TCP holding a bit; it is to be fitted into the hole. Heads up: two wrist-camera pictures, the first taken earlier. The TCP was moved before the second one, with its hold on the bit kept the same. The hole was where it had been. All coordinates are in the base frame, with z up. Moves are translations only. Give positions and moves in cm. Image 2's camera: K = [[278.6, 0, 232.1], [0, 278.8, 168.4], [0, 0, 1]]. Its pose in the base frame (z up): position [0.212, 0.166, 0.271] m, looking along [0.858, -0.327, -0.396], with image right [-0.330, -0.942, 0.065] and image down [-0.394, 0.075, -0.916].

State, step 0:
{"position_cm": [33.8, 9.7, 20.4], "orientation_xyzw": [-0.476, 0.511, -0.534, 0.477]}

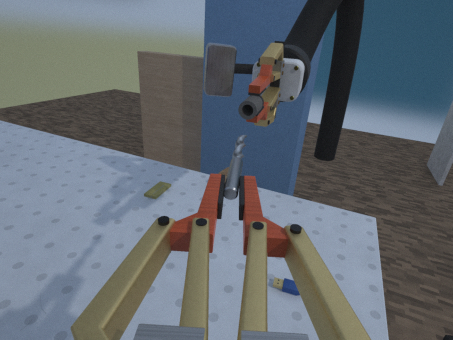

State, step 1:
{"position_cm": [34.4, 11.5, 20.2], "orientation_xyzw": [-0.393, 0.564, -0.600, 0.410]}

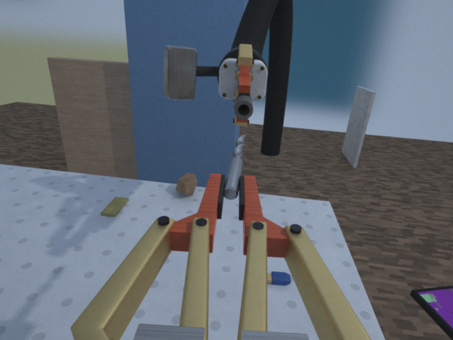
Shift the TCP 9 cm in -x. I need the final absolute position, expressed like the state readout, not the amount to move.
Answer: [25.4, 11.5, 20.2]
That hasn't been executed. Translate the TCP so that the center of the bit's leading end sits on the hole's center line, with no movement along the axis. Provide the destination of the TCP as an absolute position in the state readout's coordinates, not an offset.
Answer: [34.3, 11.6, 22.0]
